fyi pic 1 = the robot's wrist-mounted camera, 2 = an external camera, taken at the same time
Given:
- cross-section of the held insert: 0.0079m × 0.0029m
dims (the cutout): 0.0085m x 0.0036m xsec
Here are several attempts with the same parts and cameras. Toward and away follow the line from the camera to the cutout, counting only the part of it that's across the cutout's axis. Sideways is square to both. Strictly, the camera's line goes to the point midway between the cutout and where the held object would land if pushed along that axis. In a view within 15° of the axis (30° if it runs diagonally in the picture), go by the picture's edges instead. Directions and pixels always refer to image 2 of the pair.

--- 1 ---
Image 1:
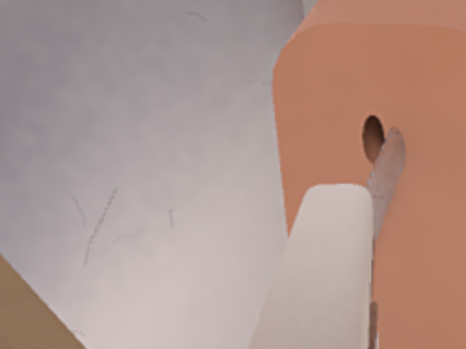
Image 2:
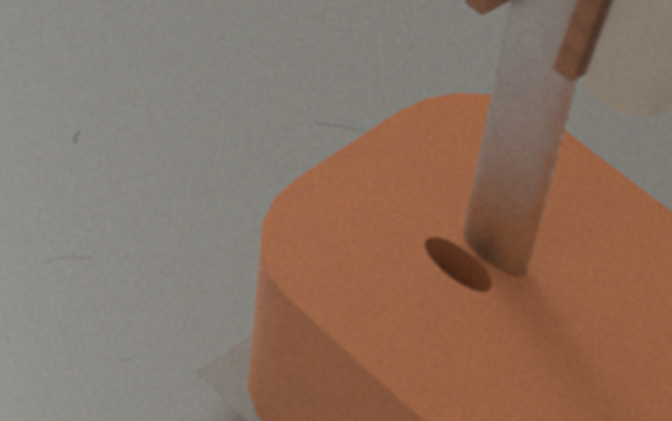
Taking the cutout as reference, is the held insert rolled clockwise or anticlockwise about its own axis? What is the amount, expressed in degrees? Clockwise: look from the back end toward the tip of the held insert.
anticlockwise, 4 degrees
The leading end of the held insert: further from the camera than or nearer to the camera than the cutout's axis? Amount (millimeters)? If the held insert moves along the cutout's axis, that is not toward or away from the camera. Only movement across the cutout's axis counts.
further, 2.2 mm
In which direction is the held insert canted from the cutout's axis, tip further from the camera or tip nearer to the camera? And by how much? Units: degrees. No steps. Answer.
further, 2 degrees
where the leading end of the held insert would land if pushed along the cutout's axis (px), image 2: (494, 253)
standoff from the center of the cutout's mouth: 0.2 mm

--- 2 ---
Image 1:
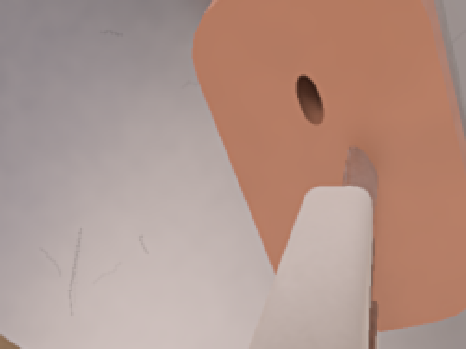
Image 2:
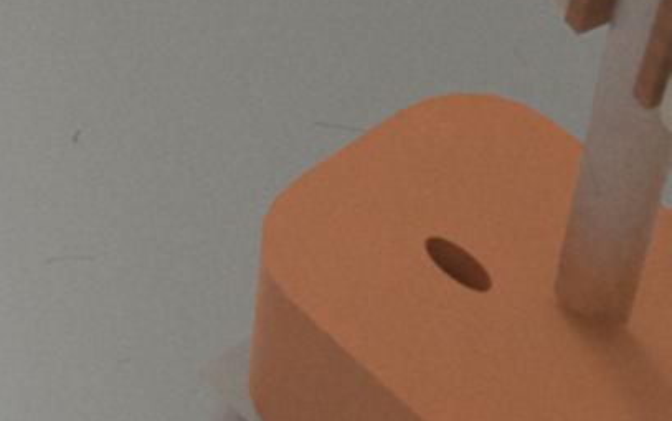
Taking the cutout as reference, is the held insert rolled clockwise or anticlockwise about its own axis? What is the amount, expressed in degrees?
anticlockwise, 15 degrees
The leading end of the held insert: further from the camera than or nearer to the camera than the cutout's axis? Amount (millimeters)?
nearer, 2.2 mm
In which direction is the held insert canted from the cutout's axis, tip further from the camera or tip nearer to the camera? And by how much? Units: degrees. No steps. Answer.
nearer, 2 degrees
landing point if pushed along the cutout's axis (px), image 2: (588, 312)
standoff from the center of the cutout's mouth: 1.3 mm

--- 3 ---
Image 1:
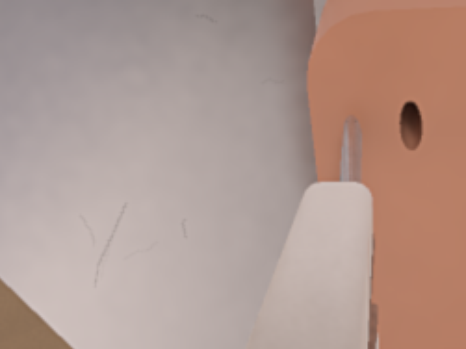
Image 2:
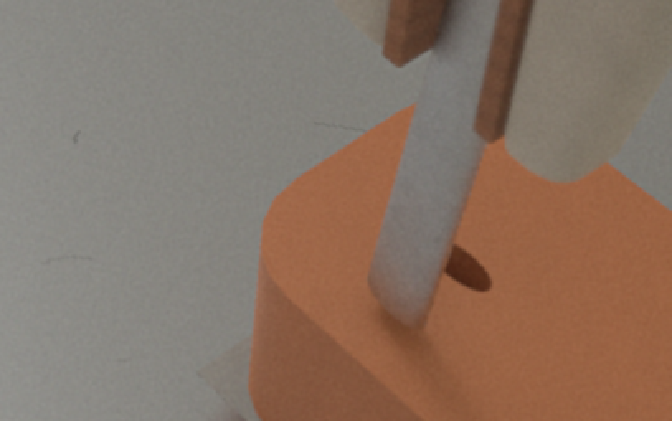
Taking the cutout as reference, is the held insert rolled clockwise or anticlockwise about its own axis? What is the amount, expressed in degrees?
clockwise, 2 degrees
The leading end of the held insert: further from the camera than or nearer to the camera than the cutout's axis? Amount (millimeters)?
nearer, 7.6 mm
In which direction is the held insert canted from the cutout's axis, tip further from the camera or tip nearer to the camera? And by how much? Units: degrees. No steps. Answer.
further, 1 degree
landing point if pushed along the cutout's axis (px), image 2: (393, 314)
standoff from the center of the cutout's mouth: 2.2 mm

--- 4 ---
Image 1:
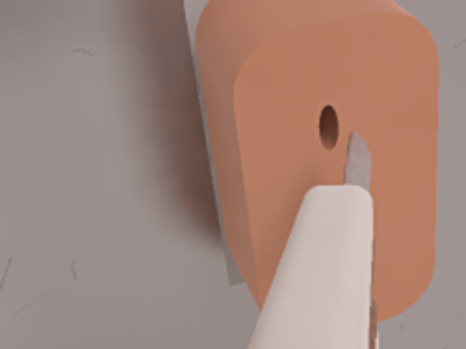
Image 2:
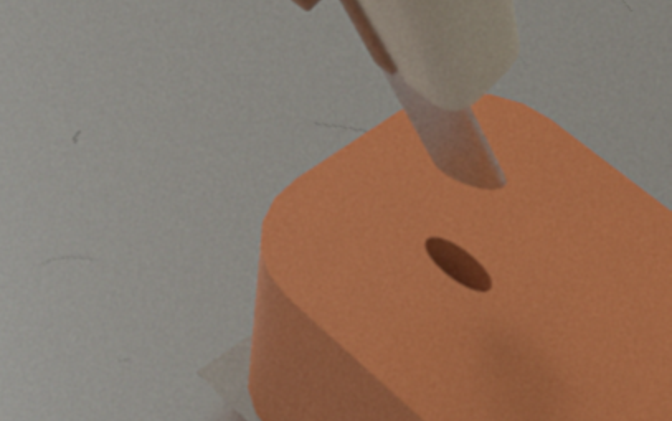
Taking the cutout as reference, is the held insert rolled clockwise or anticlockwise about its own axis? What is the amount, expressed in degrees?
anticlockwise, 14 degrees
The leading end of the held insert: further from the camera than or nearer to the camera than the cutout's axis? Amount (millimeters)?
further, 1.3 mm
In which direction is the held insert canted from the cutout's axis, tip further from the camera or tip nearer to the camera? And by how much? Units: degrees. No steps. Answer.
further, 19 degrees
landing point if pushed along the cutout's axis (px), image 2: (451, 252)
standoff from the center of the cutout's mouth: 12.6 mm

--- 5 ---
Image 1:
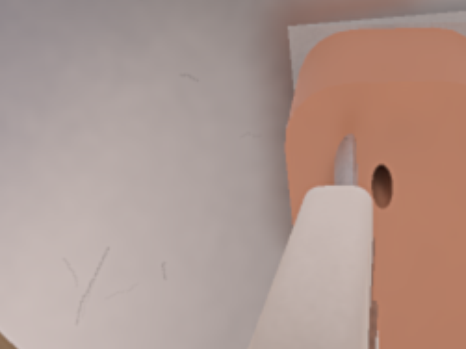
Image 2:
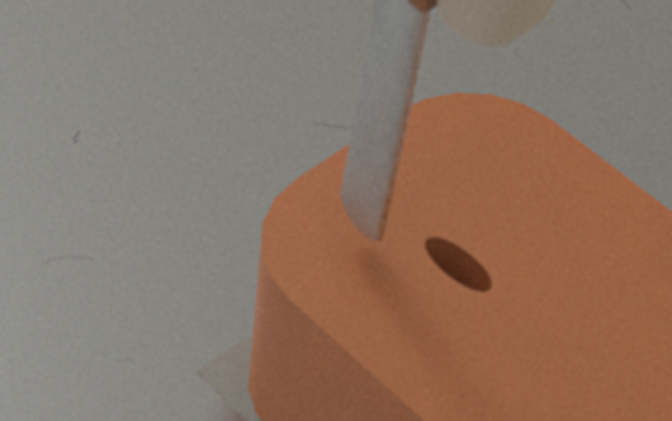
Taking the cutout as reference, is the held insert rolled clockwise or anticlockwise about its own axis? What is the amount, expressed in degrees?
clockwise, 18 degrees
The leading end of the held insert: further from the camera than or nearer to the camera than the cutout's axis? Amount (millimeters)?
further, 0.7 mm
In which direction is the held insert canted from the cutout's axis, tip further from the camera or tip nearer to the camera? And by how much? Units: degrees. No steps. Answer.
nearer, 2 degrees
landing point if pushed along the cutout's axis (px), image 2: (357, 242)
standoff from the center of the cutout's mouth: 4.7 mm

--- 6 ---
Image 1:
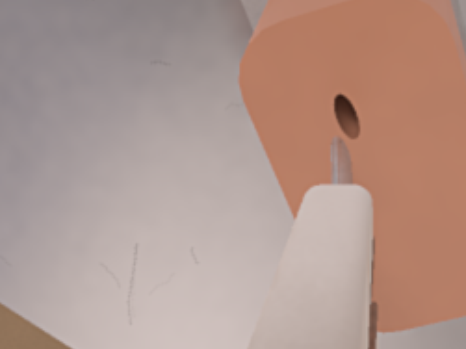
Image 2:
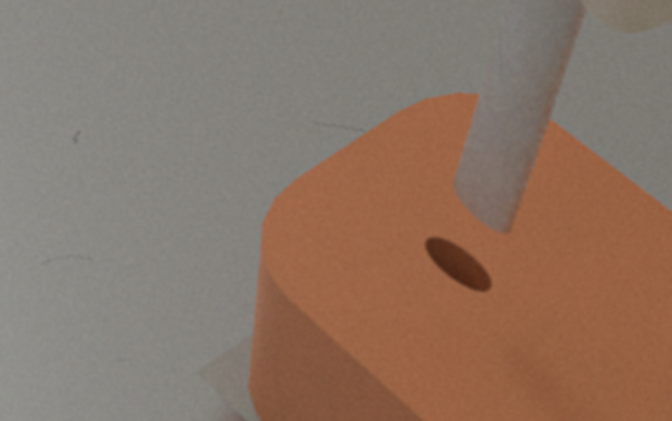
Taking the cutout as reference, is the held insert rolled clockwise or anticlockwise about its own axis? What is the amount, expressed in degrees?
clockwise, 6 degrees
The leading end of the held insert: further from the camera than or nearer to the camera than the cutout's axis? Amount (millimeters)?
nearer, 1.7 mm
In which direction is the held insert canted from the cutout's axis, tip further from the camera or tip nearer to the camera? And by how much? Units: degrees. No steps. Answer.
nearer, 4 degrees
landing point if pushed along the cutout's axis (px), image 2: (465, 279)
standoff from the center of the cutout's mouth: 11.4 mm
